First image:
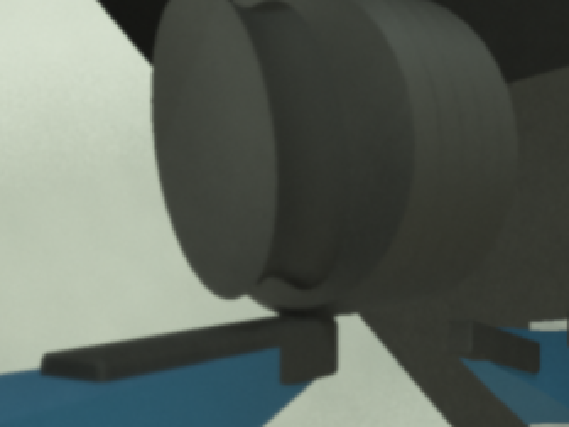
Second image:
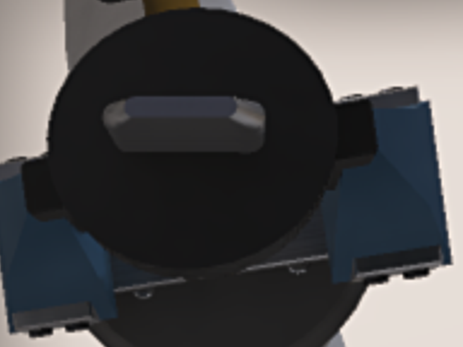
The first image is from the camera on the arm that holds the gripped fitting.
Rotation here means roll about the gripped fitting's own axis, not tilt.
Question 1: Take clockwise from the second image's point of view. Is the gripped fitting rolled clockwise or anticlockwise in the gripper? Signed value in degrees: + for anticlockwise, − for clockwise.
-11
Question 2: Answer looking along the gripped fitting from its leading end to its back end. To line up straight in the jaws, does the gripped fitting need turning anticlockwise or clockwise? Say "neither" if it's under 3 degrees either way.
anticlockwise
